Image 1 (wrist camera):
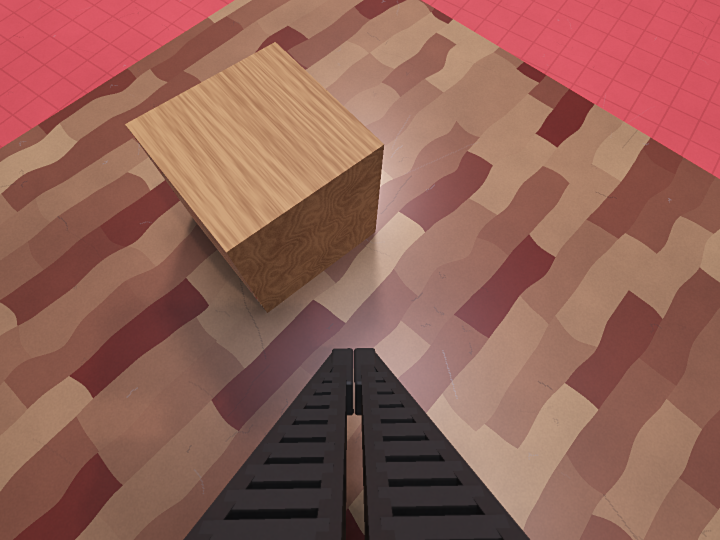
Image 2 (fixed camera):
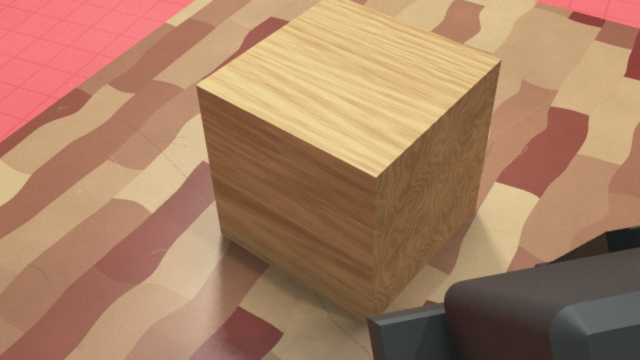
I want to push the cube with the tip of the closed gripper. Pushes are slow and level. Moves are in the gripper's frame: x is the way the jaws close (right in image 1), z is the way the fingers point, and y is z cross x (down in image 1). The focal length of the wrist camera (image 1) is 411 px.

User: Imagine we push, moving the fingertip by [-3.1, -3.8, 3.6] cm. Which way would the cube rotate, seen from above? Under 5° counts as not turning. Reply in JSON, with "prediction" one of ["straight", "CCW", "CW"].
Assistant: {"prediction": "CW"}

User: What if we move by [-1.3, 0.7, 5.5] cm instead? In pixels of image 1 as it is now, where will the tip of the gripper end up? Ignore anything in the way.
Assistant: [322, 305]

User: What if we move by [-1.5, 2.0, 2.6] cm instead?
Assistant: [312, 370]
